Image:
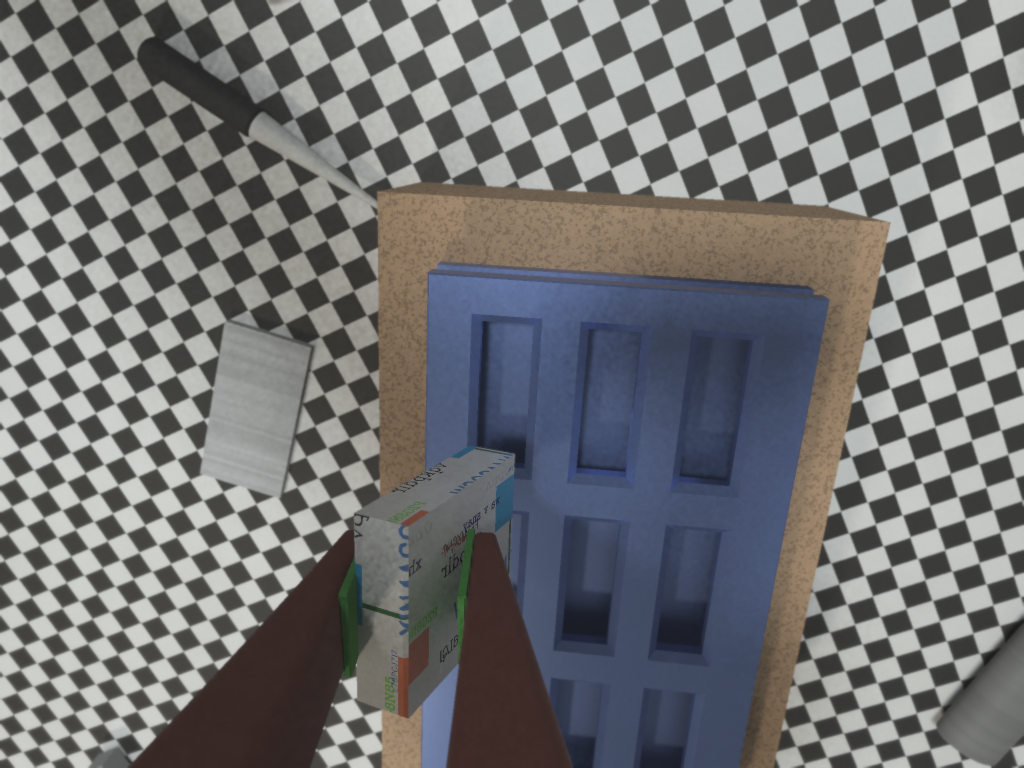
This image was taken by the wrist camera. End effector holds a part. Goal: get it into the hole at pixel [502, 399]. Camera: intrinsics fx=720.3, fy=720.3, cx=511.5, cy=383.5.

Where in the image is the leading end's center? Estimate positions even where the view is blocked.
(491, 526)

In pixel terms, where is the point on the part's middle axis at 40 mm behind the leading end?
(382, 616)

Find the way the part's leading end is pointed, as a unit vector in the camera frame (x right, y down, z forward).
[0.42, -0.20, 0.89]

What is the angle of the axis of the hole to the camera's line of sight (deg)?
20°

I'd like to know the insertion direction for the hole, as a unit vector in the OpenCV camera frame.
[0.09, -0.31, 0.95]

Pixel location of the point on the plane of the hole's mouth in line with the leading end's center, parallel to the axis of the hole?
(502, 477)

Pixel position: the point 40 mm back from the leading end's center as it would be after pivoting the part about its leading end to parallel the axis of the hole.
(461, 650)

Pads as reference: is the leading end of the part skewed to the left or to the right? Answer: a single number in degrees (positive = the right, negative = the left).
24

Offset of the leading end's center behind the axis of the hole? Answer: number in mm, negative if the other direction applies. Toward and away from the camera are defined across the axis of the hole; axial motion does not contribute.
19.6

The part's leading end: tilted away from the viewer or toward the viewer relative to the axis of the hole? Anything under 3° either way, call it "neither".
neither

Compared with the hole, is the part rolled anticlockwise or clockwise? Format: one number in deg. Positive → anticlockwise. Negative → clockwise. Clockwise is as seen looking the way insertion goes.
2

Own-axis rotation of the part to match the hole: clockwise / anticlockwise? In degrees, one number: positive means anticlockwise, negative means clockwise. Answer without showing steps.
-2

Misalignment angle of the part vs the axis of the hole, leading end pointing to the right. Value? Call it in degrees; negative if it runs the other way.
20

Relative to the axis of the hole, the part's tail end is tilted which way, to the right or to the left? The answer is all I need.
left
